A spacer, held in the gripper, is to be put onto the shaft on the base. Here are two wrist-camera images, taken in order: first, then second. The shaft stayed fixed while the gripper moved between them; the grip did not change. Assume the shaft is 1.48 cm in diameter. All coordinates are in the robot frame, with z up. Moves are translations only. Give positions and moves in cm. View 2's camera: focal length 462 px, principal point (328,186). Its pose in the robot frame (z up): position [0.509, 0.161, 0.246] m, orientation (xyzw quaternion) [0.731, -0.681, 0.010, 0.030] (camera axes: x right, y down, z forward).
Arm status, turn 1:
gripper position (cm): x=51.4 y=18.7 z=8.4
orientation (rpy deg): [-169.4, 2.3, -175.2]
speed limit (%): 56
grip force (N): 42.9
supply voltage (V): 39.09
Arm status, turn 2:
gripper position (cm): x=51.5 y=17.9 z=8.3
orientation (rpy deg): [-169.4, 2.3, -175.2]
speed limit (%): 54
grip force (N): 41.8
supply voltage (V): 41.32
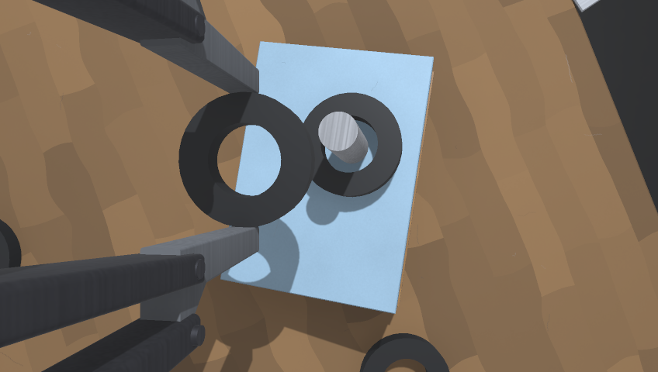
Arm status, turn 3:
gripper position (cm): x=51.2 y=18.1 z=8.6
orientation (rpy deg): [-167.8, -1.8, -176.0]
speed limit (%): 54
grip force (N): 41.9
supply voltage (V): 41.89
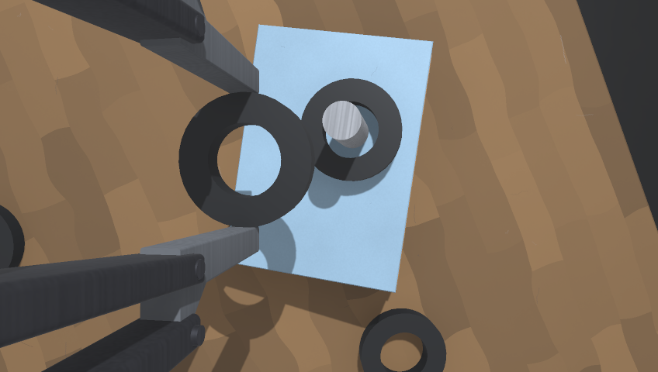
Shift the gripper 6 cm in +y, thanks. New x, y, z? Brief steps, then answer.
Now at x=51.2 y=18.1 z=8.6
Move by x=0.0 y=6.0 z=0.0
x: 51.2 + 0.0 = 51.2
y: 18.1 + 6.0 = 24.1
z: 8.6 + 0.0 = 8.6
Answer: x=51.2 y=24.1 z=8.6
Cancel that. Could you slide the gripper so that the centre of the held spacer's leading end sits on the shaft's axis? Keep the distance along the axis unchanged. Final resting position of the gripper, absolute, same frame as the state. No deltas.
x=53.0 y=15.3 z=9.2
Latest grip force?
41.9 N
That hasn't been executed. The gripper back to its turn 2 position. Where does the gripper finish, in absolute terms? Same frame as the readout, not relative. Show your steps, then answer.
Now at x=51.2 y=18.1 z=8.6
Move by x=0.3 y=-0.2 z=-0.3
x: 51.2 + 0.3 = 51.5
y: 18.1 - 0.2 = 17.9
z: 8.6 - 0.3 = 8.3
Answer: x=51.5 y=17.9 z=8.3
